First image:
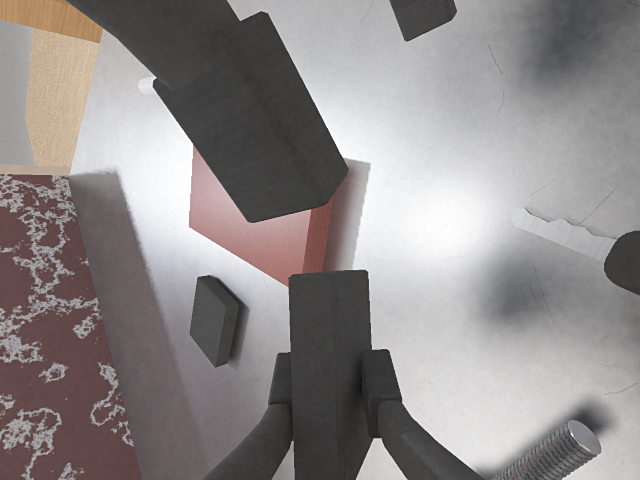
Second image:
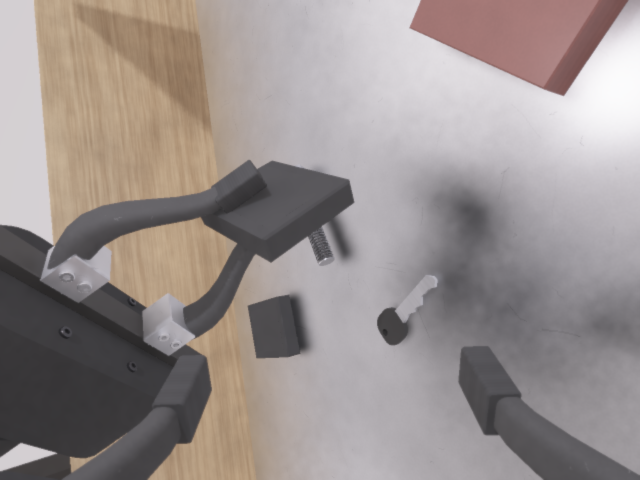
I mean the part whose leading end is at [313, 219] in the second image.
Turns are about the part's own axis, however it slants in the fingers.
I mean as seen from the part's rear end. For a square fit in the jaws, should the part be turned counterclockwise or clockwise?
clockwise
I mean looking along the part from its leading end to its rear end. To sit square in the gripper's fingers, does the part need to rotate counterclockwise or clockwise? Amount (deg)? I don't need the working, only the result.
17 deg counterclockwise
